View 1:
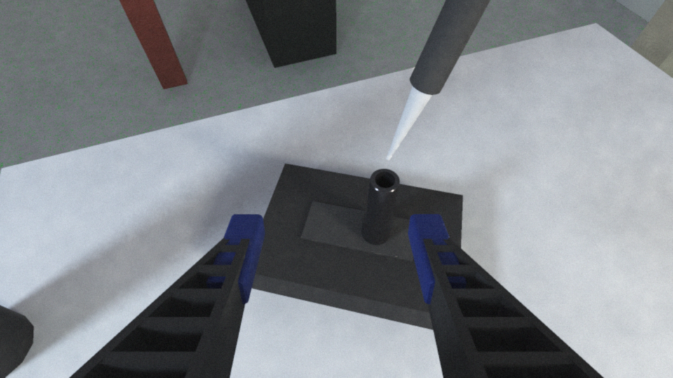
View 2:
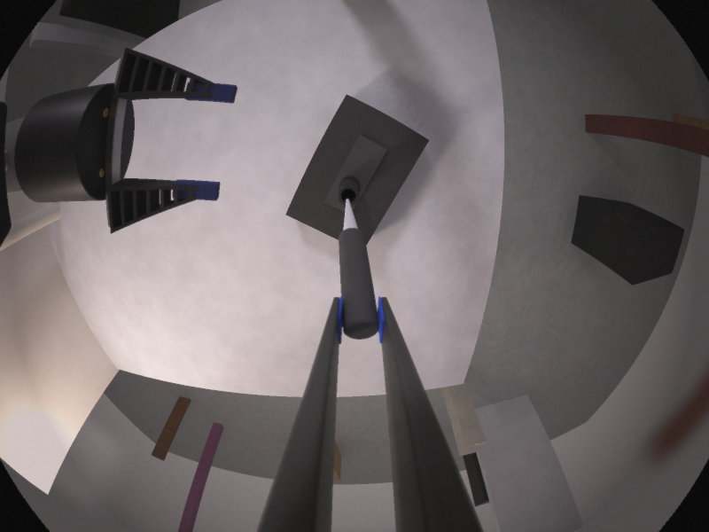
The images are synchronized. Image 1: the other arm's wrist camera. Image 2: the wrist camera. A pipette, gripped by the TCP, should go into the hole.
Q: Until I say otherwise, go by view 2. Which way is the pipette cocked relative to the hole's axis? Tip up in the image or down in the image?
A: up
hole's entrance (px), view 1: (385, 179)
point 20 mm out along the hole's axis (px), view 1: (388, 159)
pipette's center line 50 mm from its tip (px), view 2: (351, 239)
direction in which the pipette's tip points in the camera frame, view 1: [-0.26, 0.67, 0.70]
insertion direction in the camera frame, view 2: [0.00, -0.46, 0.89]
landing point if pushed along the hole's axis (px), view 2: (348, 195)
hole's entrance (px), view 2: (348, 196)
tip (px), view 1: (387, 158)
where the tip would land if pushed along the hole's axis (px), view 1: (384, 180)
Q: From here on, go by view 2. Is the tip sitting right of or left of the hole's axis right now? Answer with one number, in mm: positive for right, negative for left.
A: -0.2
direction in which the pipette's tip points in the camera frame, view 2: [-0.07, -0.70, 0.71]
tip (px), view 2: (347, 200)
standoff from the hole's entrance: 21.0 mm
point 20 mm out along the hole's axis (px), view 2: (347, 200)
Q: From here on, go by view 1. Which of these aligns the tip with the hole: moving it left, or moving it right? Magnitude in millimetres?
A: right, 0.4 mm
